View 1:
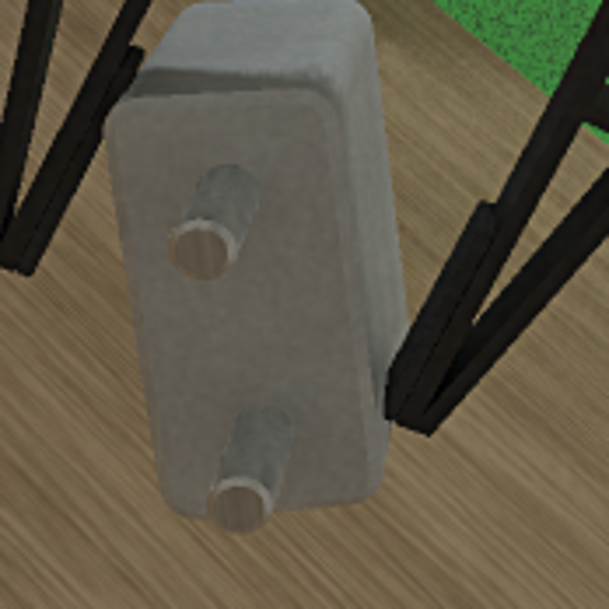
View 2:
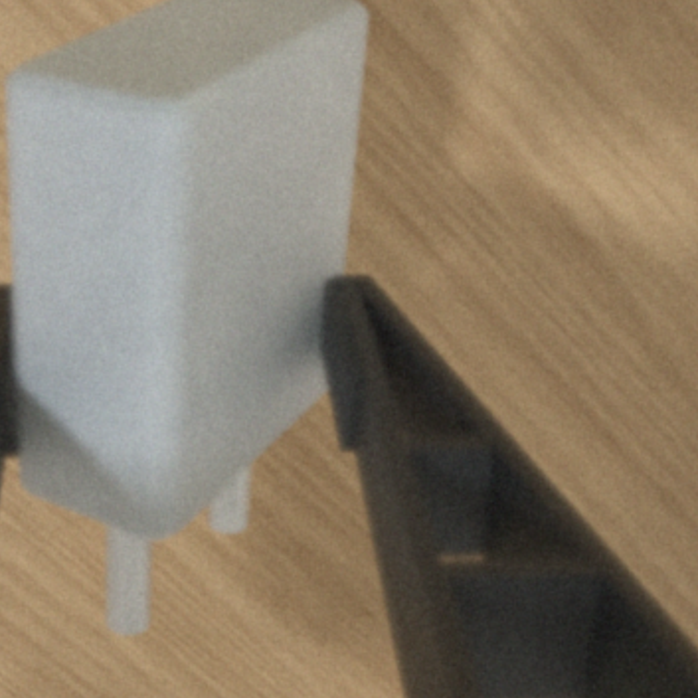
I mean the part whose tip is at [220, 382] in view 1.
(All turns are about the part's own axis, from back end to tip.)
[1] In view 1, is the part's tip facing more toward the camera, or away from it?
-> toward
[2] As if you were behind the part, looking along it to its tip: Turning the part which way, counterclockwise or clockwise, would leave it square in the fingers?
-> counterclockwise
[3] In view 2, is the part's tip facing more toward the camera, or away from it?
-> away
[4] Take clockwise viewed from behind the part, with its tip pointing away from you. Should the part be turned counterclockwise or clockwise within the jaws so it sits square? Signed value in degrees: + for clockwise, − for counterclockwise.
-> -31.5
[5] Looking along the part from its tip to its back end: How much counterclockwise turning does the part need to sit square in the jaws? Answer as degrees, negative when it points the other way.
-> -31.5
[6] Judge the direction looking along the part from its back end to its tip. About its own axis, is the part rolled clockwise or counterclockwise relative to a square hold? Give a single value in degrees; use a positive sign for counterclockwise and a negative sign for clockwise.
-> -31.5
